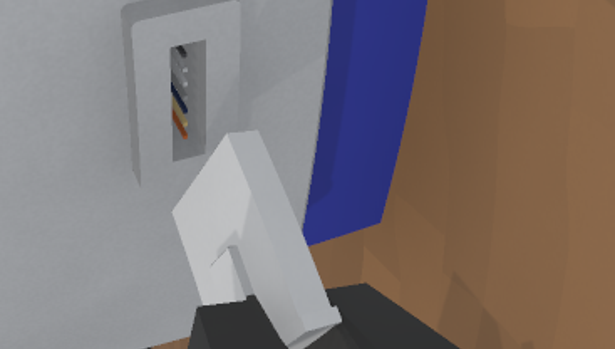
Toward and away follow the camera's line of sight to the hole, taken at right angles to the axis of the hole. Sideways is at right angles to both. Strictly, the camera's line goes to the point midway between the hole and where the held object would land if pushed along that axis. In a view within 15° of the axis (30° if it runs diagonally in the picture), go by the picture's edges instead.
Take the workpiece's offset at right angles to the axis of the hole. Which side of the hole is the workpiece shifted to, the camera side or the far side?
The far side, 5 mm.

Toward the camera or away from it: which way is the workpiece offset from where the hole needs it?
Away

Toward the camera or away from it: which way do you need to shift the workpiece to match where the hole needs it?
Toward

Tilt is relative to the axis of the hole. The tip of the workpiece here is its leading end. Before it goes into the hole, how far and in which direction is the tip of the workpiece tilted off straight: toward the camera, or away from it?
18° toward the camera

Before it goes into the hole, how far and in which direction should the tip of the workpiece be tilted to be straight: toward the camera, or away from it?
18° away from the camera

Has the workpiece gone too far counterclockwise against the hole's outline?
No

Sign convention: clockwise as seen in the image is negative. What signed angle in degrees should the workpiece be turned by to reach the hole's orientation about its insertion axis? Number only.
16
